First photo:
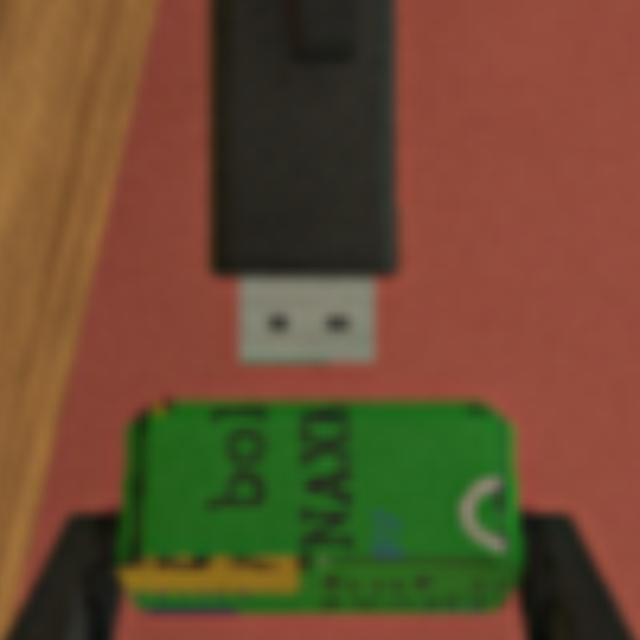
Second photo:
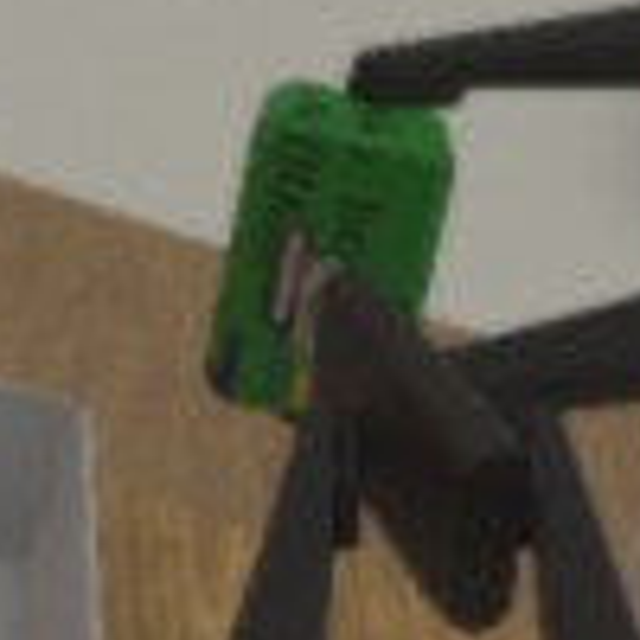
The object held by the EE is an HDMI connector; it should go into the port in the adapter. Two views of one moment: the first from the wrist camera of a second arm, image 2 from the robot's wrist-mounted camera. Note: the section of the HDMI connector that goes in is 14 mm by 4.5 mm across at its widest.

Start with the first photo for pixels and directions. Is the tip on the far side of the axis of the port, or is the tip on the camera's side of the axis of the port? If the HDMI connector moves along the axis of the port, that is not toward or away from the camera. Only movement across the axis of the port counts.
camera's side

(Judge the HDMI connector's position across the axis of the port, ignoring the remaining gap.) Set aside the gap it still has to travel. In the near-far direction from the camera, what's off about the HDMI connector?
It's too near the camera.

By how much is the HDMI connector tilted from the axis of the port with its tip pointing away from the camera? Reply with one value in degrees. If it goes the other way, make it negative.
22

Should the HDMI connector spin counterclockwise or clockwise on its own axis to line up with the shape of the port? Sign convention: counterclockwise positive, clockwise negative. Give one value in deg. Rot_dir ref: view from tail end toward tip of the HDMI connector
-8

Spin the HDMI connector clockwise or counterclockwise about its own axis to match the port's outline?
clockwise

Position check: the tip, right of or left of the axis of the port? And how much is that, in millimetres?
left, 0.6 mm
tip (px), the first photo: [305, 363]
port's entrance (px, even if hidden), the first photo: [310, 446]
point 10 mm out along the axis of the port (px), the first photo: [310, 356]
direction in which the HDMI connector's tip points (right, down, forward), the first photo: [0.01, 0.99, -0.10]
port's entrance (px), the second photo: [287, 279]
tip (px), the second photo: [314, 314]
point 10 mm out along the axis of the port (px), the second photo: [282, 310]
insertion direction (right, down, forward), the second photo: [-0.02, -0.22, 0.97]
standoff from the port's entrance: 7.9 mm
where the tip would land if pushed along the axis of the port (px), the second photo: [317, 289]
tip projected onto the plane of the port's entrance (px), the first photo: [305, 434]

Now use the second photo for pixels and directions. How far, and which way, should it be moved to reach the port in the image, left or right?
3.7 mm left

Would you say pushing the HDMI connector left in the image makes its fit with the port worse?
No
